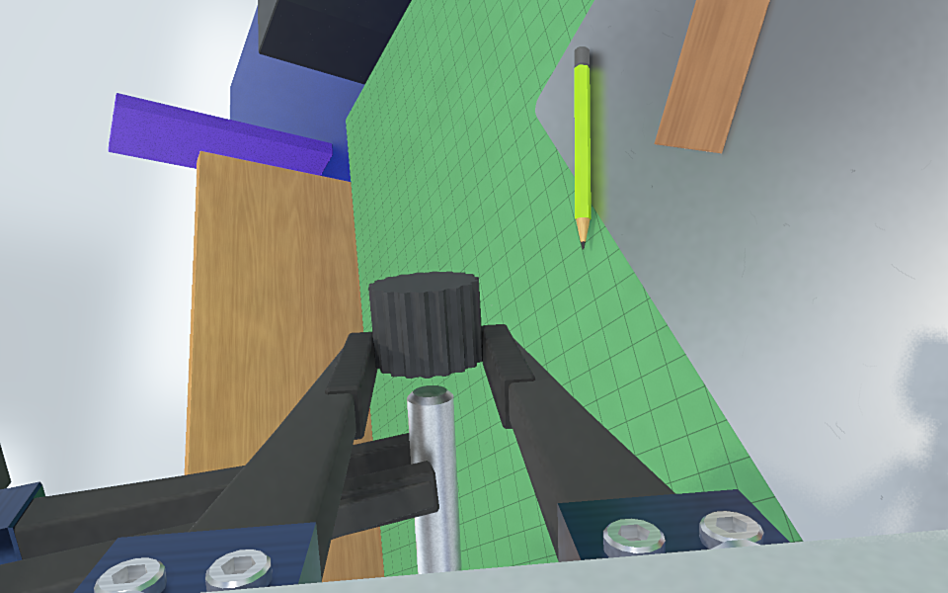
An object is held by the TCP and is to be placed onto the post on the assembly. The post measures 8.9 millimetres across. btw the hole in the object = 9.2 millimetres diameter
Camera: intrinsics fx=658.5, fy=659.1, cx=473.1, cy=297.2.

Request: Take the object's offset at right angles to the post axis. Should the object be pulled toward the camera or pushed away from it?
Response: pulled
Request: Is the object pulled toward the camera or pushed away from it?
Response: pushed
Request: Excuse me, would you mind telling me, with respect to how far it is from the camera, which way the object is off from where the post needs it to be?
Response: Too far from the camera
